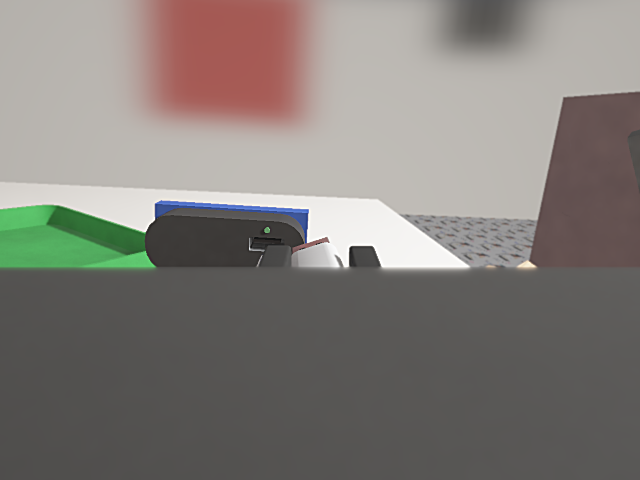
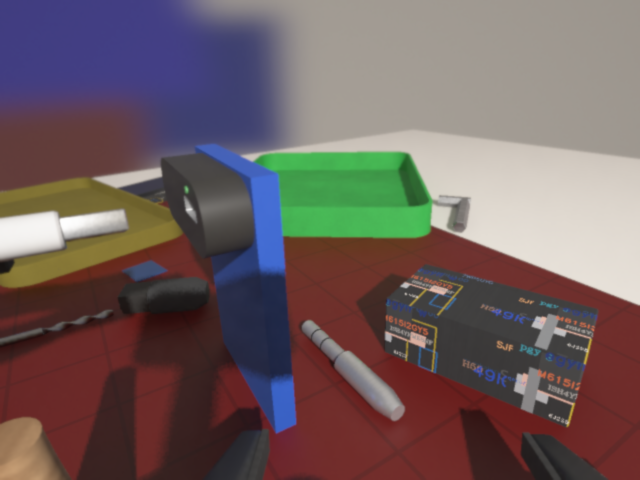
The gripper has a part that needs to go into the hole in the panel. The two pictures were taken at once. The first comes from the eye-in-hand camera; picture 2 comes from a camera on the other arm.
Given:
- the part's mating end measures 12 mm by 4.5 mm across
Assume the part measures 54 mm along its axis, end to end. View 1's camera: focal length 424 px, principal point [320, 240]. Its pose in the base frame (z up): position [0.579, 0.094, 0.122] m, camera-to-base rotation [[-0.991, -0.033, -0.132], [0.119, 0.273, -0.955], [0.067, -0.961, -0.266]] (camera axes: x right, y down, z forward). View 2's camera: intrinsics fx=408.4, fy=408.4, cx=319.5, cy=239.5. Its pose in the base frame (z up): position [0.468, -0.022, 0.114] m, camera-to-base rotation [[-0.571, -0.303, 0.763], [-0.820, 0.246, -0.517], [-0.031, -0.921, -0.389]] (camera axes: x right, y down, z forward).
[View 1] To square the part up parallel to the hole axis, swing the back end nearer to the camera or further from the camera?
further
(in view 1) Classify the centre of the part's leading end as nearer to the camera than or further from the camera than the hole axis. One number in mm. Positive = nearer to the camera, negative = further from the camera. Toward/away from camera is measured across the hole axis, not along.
+6.5
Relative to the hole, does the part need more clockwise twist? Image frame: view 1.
Yes.
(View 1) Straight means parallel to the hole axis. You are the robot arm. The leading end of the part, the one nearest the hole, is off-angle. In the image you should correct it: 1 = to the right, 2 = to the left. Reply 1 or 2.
1
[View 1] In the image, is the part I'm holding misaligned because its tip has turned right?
No
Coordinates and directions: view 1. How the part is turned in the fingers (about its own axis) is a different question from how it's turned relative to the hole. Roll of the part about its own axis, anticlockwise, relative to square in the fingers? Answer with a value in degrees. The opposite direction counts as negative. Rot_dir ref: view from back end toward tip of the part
+17
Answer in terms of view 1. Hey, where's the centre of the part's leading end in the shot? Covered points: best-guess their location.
[311, 248]
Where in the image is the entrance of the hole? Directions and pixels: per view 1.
[266, 244]
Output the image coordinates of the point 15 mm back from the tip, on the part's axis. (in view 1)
[314, 261]
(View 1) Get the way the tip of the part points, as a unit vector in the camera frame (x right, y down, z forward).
[-0.07, -0.23, 0.97]
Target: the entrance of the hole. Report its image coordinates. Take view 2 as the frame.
[190, 208]
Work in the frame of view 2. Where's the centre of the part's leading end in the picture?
[124, 221]
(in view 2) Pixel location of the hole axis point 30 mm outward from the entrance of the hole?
[66, 230]
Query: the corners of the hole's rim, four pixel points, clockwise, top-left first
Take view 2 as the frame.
[183, 194], [194, 205], [197, 224], [186, 211]
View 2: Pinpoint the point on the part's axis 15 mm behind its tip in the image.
[45, 233]
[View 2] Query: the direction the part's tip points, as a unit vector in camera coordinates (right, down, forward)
[0.85, -0.19, 0.49]
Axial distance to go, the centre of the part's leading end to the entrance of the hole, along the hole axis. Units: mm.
17.5 mm
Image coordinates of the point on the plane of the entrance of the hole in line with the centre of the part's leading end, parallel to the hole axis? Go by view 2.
[202, 207]
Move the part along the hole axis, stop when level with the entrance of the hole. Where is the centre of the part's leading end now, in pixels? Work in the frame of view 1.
[311, 234]
